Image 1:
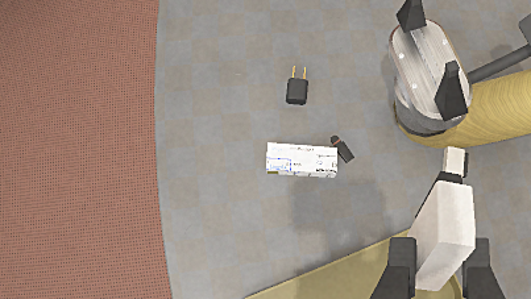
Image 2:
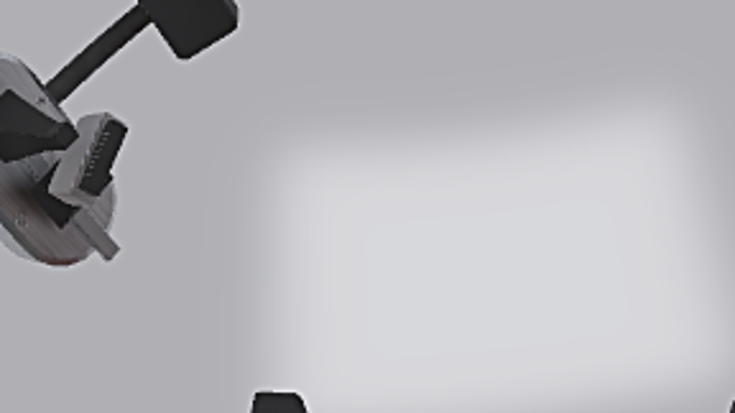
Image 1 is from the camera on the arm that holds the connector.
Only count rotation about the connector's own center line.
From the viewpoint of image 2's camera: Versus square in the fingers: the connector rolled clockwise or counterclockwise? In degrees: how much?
20° counterclockwise
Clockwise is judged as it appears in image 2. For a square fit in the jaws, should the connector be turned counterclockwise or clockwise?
Clockwise
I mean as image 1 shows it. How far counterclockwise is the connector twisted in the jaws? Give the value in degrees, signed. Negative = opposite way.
-20
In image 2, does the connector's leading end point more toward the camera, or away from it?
Toward
